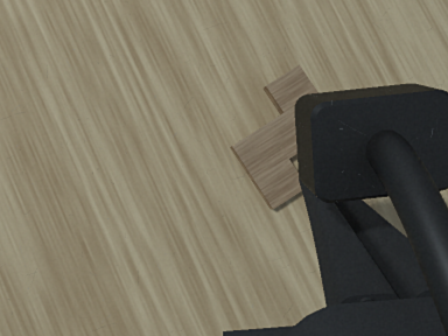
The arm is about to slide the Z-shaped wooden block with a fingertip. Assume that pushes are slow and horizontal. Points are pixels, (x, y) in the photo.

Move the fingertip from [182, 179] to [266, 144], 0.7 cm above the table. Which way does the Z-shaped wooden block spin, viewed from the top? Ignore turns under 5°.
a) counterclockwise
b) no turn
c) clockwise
b
